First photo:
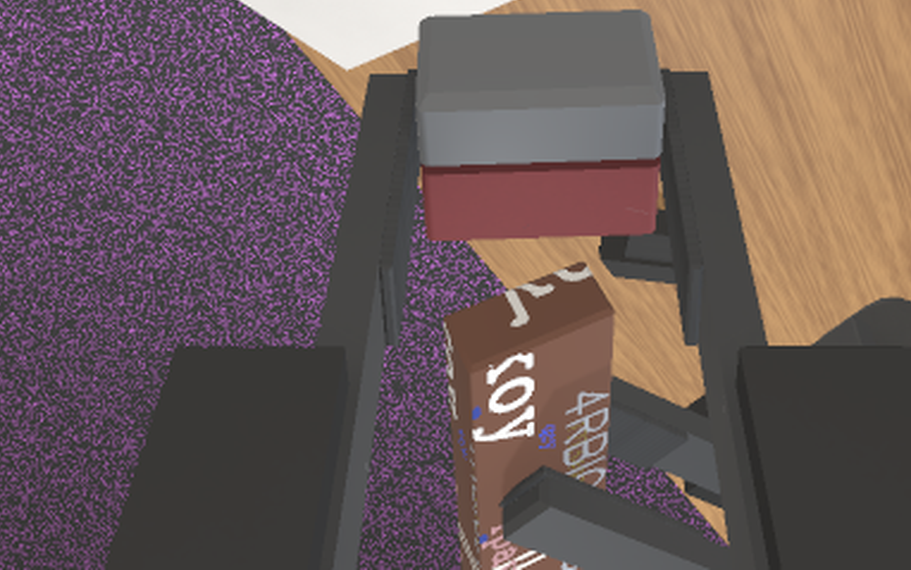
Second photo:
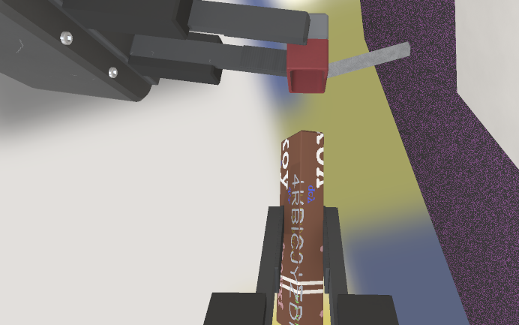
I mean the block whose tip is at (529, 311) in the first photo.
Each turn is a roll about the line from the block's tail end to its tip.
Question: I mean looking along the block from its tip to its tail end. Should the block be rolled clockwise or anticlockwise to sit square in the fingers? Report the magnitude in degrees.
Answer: clockwise, 23°
